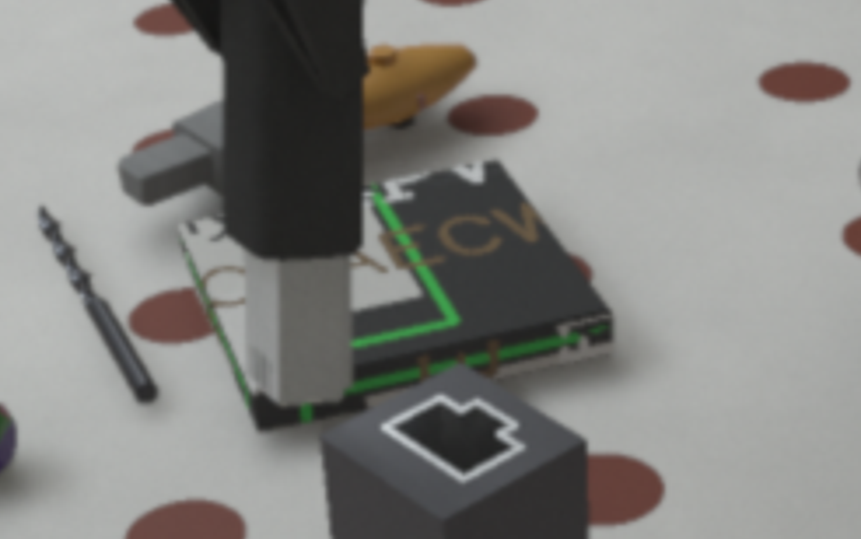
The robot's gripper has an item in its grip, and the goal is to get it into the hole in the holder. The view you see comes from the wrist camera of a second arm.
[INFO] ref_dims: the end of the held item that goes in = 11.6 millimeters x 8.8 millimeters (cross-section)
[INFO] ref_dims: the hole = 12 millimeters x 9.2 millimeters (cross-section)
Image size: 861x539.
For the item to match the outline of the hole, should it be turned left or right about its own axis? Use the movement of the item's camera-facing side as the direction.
Right

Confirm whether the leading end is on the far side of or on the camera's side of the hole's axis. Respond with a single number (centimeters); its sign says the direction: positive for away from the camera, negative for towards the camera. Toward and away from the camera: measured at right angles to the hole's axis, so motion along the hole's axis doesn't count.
0.19

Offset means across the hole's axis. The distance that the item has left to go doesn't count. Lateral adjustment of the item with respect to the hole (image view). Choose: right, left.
Right

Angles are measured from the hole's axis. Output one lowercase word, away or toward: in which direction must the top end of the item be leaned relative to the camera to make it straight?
toward

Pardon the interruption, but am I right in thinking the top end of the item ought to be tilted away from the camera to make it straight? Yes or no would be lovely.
No
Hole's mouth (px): (451, 437)
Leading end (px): (292, 387)
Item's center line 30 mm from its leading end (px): (291, 94)
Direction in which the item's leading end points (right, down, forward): [-0.01, 0.97, 0.26]
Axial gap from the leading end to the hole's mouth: 0.66 cm
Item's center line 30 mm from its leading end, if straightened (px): (262, 124)
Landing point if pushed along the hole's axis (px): (298, 440)
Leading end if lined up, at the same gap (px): (448, 383)
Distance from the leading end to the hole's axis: 1.59 cm
